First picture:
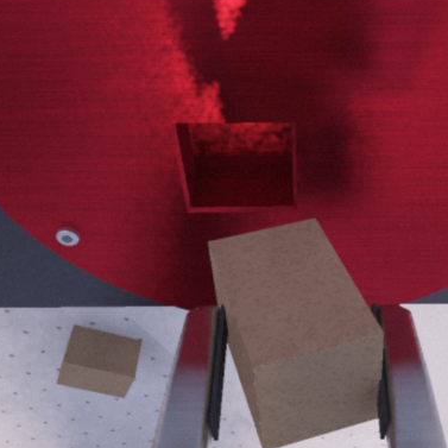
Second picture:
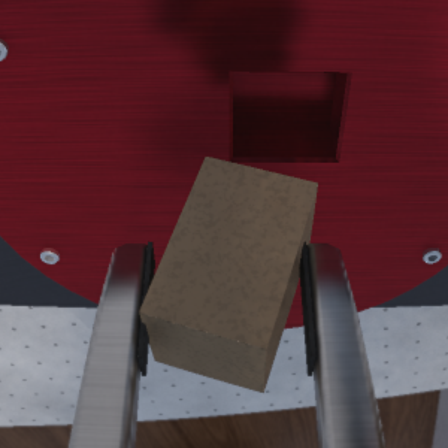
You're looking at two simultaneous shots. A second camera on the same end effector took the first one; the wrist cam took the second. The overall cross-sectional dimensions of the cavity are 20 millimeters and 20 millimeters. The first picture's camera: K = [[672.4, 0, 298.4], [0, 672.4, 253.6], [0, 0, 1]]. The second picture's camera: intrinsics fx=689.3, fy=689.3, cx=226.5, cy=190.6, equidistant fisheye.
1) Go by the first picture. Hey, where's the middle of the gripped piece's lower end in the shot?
(266, 272)
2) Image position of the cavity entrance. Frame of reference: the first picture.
(237, 170)
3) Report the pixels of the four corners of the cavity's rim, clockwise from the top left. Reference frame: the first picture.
(174, 126), (291, 125), (293, 208), (190, 209)
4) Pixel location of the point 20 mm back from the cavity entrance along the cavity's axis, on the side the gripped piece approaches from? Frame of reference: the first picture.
(230, 251)
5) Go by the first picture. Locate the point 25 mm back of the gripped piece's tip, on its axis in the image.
(316, 384)
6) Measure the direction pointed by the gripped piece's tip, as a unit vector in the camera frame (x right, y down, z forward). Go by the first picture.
[-0.31, -0.58, 0.75]
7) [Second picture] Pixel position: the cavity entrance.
(287, 119)
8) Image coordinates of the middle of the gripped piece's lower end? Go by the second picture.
(260, 202)
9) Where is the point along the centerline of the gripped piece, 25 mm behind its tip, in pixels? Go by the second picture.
(209, 344)
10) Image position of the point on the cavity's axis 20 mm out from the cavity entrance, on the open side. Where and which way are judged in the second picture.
(295, 197)
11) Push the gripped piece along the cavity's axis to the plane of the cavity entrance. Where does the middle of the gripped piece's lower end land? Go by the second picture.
(256, 111)
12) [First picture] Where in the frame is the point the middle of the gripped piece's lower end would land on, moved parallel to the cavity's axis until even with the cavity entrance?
(270, 177)
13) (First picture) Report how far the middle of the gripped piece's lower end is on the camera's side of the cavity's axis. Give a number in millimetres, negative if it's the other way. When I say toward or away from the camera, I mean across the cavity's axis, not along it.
-1.1
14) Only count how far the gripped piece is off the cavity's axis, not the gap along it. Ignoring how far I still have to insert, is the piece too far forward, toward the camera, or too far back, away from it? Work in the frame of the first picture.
It's too far back.
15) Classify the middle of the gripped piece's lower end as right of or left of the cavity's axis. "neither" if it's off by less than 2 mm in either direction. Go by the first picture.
right
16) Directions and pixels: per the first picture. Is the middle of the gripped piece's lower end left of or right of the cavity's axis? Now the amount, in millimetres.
right, 6.0 mm
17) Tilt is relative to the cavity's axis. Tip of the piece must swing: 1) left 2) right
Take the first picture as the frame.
2
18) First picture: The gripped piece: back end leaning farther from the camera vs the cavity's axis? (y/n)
no
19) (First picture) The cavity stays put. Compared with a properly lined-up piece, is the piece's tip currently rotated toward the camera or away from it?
The tip is rotated 12° away from the camera.
